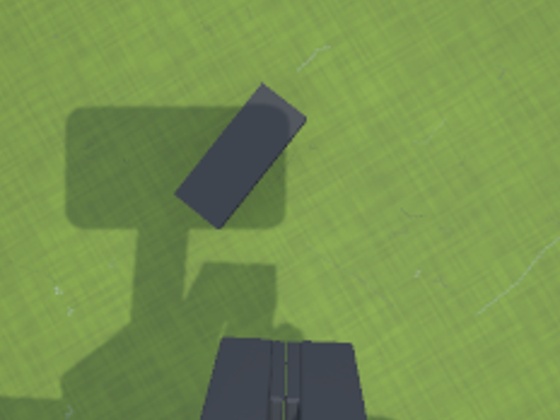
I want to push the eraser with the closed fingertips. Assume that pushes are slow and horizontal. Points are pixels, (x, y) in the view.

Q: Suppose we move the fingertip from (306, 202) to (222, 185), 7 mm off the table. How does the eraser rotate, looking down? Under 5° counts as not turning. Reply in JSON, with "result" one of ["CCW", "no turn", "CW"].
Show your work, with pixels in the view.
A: In the view, it goes mostly left.
The center of mass is at (241, 157).
The push's line passes below the center of mass.
Pushing left, below the center of mass, turns it clockwise.
Answer: {"result": "CW"}
